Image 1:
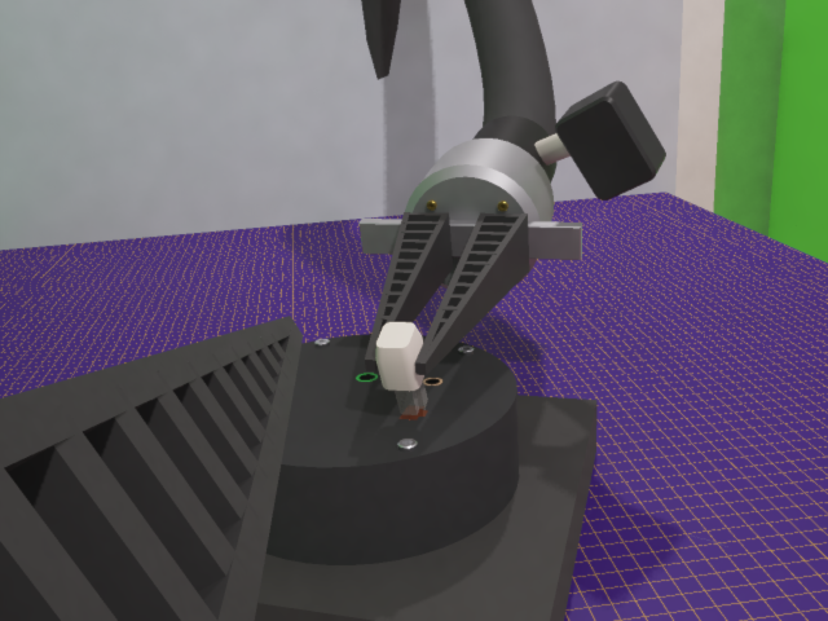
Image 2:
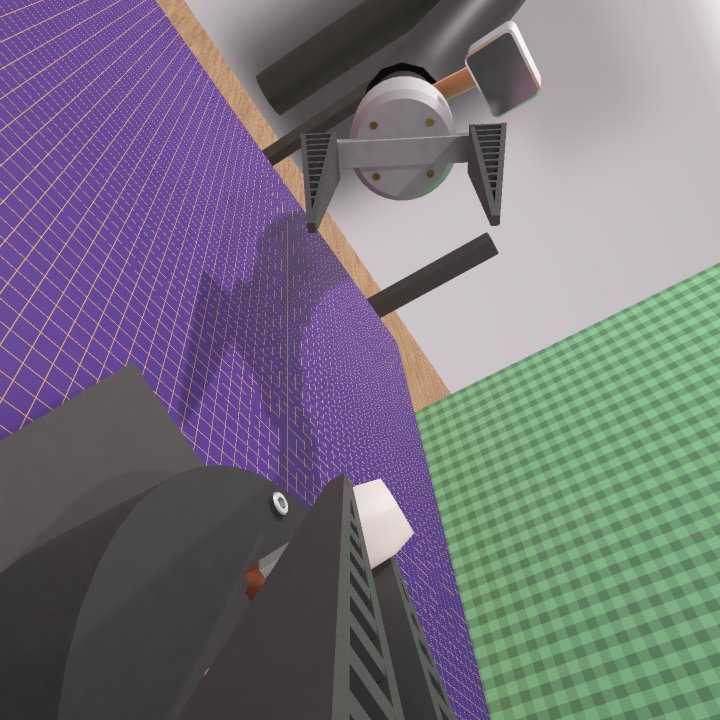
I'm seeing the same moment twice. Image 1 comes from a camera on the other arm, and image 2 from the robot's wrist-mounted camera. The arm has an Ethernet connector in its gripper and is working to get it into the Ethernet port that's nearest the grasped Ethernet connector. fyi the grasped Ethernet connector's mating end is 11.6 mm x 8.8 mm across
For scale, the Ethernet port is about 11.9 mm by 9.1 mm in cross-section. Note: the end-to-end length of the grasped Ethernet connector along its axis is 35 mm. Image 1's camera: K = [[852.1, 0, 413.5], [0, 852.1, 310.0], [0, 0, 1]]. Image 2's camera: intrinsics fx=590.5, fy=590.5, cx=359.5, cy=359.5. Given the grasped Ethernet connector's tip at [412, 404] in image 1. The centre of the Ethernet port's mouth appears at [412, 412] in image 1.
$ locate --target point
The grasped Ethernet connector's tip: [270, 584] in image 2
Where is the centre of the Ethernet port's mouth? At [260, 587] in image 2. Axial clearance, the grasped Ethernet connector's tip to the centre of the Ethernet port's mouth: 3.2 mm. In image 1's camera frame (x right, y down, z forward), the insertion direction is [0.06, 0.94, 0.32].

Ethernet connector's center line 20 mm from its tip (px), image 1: [403, 365]
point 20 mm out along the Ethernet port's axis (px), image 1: [409, 364]
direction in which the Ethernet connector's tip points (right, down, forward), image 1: [0.17, 0.78, 0.61]
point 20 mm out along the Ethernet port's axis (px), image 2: [332, 556]
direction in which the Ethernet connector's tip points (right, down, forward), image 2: [-0.86, 0.51, -0.10]
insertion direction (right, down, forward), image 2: [-0.86, 0.45, 0.25]
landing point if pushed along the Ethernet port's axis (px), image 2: [259, 589]
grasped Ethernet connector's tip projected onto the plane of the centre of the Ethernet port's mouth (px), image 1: [413, 411]

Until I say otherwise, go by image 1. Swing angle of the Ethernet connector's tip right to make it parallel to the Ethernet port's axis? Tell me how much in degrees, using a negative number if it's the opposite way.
-7

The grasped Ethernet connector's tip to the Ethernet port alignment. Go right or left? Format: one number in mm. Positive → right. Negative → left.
-0.4

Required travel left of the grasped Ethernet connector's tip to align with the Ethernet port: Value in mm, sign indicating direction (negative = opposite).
0.4

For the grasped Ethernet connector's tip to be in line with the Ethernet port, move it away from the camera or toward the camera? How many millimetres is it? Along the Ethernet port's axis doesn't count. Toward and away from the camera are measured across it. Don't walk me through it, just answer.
0.6 mm toward

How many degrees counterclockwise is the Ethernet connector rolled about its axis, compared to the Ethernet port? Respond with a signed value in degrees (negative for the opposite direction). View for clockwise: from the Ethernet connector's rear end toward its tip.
0

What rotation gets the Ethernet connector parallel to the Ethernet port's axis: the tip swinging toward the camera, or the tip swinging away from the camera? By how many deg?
19° toward

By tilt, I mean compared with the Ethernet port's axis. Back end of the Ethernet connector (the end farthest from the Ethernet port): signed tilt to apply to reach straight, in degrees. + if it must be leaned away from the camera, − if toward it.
19°

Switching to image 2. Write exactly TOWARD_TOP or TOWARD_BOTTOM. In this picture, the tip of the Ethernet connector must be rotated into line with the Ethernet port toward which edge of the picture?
TOWARD_TOP

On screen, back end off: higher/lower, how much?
Higher, 8°

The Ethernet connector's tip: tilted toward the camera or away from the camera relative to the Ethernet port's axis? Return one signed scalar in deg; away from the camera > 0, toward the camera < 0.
-18

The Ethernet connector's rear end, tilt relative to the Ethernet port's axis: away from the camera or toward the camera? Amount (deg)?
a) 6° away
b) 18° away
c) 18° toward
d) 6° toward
b

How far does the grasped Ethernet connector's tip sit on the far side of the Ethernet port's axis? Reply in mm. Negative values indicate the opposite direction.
-0.7
